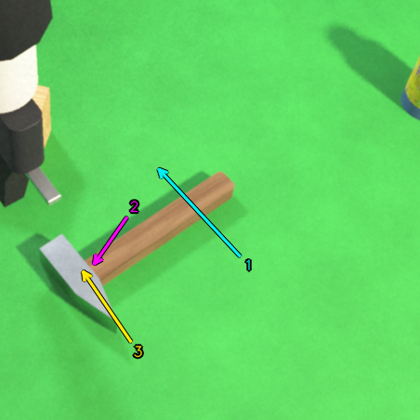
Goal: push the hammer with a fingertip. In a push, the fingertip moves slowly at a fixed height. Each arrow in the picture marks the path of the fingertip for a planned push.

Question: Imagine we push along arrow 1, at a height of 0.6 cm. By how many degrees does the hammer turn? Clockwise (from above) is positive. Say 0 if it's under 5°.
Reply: -31
